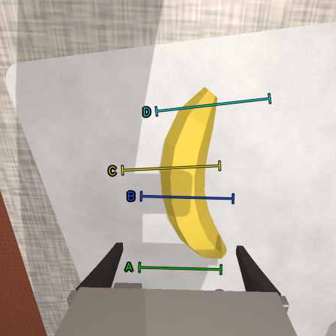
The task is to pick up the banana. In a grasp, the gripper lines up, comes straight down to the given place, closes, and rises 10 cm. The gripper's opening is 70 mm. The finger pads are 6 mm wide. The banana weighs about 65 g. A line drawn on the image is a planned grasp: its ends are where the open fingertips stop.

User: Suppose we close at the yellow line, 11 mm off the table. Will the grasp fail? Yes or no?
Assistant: No
